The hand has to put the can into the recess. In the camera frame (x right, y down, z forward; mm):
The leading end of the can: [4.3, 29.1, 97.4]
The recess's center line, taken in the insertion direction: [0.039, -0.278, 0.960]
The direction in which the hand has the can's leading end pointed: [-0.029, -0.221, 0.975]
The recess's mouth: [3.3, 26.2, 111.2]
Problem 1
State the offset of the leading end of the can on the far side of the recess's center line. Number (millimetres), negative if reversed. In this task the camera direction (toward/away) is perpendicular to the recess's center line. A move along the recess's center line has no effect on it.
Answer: -1
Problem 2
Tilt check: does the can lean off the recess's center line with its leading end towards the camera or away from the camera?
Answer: Away
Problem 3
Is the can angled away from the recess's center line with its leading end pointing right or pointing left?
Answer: Left
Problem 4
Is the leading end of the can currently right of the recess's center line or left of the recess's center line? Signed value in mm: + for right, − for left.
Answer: +2
